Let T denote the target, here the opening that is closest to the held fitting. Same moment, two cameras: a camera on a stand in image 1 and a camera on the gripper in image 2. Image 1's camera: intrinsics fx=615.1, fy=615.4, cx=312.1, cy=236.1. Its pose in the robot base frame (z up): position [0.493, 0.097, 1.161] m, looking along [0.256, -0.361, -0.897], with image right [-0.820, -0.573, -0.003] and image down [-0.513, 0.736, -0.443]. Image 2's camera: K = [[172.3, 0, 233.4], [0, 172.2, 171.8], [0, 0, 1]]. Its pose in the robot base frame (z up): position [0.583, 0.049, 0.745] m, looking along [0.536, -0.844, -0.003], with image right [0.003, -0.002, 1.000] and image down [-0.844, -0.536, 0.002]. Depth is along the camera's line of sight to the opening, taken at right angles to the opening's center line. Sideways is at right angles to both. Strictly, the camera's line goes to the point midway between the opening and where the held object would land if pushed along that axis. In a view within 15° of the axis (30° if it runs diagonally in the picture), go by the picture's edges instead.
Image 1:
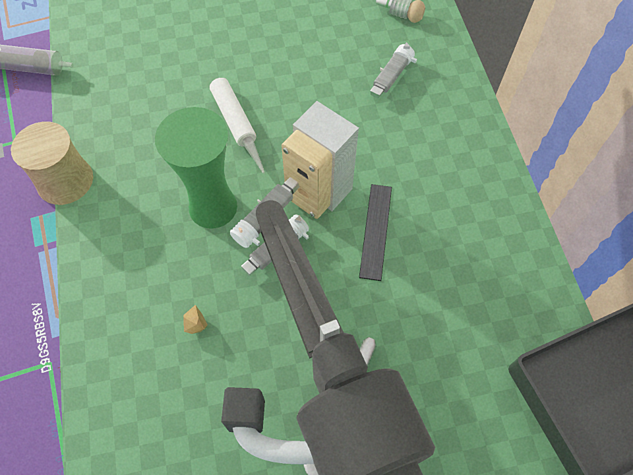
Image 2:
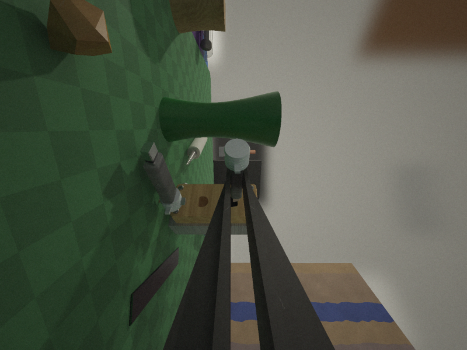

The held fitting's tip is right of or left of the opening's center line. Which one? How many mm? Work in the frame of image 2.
2 mm right

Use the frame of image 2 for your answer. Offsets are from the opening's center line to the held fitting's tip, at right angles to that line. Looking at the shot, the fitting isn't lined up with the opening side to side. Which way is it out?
Right
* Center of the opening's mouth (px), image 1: (302, 173)
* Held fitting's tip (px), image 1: (294, 181)
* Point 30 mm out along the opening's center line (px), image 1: (278, 198)
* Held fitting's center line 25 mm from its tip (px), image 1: (273, 203)
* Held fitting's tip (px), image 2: (236, 197)
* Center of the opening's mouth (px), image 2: (233, 201)
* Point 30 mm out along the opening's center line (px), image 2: (233, 185)
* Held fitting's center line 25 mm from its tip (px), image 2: (236, 182)
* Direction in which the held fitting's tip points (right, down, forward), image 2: [0.00, 0.59, 0.80]
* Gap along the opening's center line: 11 mm
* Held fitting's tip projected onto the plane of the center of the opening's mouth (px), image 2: (236, 202)
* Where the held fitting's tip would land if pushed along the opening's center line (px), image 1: (303, 172)
